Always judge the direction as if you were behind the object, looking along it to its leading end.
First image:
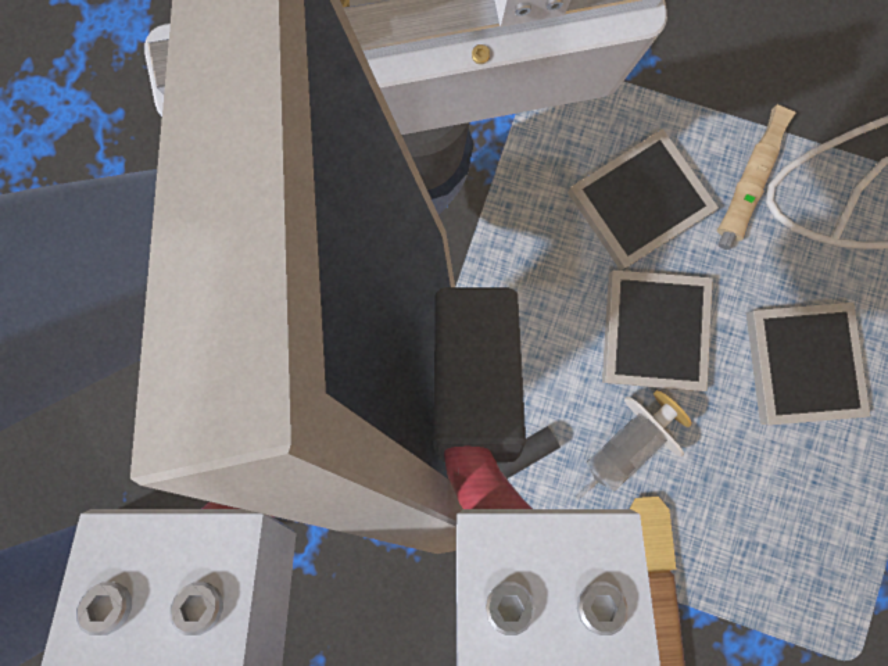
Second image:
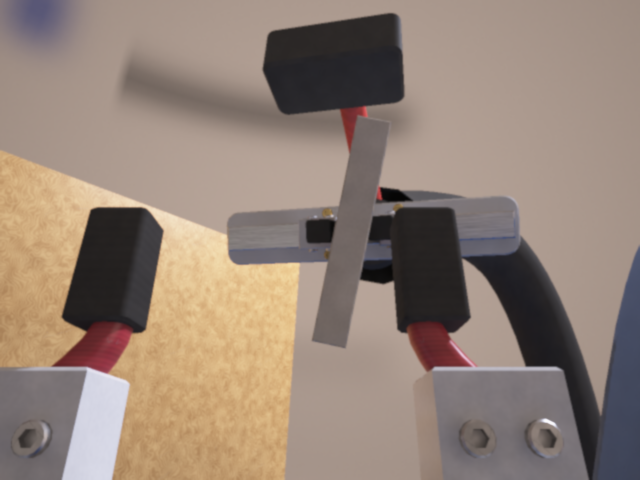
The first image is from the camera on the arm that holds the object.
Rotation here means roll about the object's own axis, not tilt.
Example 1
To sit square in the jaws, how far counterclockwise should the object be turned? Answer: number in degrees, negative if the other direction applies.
-14
